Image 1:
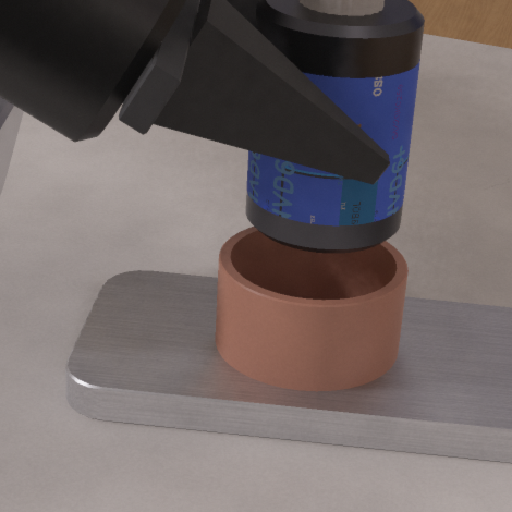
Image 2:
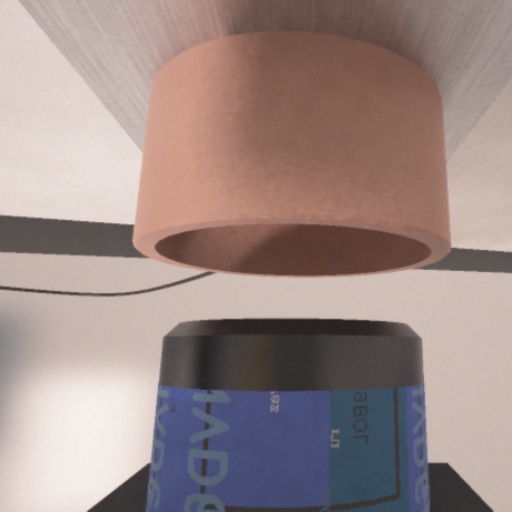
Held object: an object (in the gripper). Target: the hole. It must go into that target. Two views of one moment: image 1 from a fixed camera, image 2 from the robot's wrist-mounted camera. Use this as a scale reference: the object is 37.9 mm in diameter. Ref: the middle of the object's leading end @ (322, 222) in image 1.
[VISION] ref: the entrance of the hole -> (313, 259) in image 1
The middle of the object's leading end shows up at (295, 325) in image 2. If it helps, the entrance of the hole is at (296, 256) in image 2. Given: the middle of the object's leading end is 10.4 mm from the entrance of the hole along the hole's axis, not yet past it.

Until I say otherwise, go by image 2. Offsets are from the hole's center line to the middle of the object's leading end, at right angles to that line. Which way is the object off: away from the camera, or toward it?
away
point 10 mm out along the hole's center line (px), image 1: (317, 223)
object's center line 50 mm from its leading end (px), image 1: (339, 20)
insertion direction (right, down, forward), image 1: [-0.08, 0.87, 0.49]
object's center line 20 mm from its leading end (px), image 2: (292, 470)
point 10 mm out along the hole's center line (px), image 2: (294, 322)
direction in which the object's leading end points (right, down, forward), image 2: [0.00, -0.96, 0.27]
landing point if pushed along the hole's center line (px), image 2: (297, 258)
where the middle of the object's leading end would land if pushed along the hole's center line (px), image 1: (319, 260)
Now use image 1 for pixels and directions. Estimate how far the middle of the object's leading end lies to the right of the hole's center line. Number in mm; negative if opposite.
1.4
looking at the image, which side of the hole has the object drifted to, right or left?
right
